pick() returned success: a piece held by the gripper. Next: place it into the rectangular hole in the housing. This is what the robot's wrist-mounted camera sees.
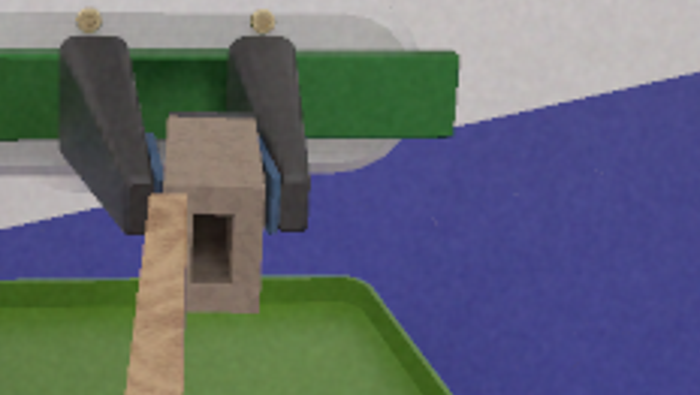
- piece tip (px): (168, 229)
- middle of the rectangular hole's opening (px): (211, 250)
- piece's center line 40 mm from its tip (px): (159, 358)
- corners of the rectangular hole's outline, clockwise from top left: (193, 214), (233, 216), (230, 284), (190, 283)
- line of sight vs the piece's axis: 18°
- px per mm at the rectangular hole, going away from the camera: 6.7
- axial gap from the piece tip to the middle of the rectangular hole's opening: 10.7 mm
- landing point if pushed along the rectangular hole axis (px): (170, 200)
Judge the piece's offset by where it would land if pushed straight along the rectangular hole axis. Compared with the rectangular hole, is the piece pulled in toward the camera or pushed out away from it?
Pulled in
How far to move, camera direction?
7.4 mm away from the camera.
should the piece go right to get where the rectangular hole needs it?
yes
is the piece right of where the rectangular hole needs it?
no
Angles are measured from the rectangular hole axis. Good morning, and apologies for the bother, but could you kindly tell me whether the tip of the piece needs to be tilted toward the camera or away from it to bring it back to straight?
Toward
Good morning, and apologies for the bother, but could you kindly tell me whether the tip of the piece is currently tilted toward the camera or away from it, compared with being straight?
Away
